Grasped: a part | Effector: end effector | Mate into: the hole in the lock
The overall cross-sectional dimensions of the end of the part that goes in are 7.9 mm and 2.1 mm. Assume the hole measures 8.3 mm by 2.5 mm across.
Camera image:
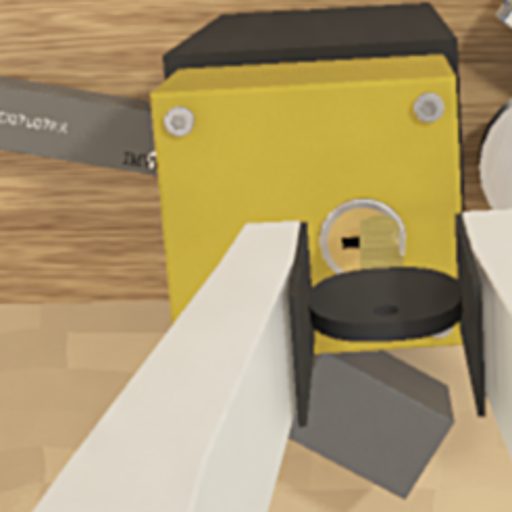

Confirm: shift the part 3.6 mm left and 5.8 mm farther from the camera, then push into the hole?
Not yet. Tilt the part's tail end 3 deg closer to the camera, pivoting on its tip. Then make that move, and push it straight in.
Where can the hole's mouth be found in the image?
[362, 242]
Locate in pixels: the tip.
[381, 220]
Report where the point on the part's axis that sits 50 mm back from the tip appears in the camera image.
[386, 321]
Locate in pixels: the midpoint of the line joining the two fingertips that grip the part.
[384, 274]
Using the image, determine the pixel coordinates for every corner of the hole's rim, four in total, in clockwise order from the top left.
[341, 237], [383, 234], [384, 247], [342, 249]
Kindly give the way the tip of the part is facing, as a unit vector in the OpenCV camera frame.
[-0.01, -0.24, 0.97]
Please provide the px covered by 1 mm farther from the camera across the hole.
4.9
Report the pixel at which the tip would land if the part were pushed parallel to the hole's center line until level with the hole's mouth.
[380, 213]
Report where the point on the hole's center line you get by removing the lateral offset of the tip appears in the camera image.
[362, 250]
